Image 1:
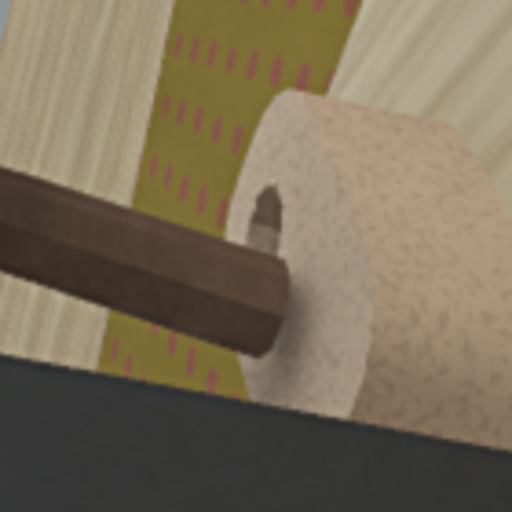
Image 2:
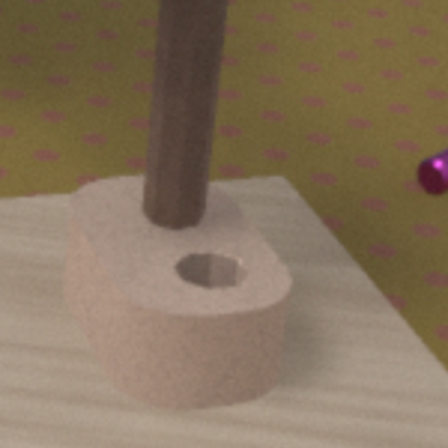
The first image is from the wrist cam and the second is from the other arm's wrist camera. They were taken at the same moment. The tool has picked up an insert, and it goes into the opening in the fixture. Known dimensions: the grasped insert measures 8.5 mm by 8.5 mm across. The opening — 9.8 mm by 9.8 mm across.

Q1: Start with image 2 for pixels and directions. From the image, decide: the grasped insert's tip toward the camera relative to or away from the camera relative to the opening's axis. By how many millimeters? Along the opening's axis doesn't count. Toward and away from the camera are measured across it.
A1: away, 12.0 mm
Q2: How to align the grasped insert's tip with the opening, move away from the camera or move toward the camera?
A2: toward
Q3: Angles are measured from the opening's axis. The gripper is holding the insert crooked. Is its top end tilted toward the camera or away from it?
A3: toward
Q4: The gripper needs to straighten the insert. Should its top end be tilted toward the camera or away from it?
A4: away
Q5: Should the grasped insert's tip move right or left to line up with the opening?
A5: right
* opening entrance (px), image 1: (262, 235)
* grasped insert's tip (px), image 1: (271, 309)
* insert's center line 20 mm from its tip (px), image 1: (56, 237)
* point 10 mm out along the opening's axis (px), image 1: (163, 213)
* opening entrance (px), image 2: (211, 269)
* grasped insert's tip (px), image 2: (173, 211)
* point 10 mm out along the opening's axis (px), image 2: (218, 206)
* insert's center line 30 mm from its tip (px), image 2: (190, 31)
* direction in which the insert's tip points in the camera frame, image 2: [-0.06, 0.81, 0.58]
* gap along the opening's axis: 2.1 mm
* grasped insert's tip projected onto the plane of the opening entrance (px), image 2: (172, 224)
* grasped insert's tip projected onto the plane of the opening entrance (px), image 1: (294, 314)
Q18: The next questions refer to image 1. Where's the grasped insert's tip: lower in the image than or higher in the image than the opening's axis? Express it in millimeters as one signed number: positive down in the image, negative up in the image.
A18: 6.5
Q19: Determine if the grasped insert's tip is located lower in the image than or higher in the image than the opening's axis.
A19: lower
